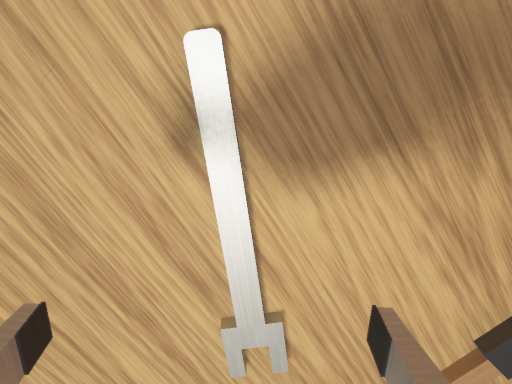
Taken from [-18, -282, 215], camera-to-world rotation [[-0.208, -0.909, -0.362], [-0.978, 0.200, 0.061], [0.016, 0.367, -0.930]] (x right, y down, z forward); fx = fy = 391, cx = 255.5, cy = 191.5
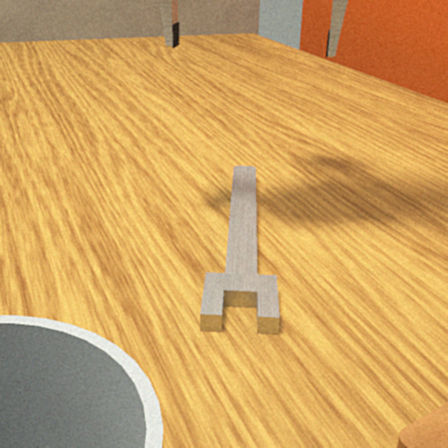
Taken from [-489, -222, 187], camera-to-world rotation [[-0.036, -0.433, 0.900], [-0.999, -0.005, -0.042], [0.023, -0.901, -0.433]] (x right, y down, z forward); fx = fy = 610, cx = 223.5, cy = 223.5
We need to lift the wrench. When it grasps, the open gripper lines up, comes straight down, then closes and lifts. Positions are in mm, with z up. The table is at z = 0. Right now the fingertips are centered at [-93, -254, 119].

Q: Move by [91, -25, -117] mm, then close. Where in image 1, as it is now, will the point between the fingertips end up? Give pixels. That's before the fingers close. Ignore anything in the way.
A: [235, 5]

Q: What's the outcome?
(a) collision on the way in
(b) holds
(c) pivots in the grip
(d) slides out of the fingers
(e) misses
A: e

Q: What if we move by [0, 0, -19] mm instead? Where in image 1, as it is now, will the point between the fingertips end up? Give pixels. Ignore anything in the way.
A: [215, 284]

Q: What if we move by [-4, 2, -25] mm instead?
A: [214, 284]

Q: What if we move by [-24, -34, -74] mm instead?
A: [304, 246]
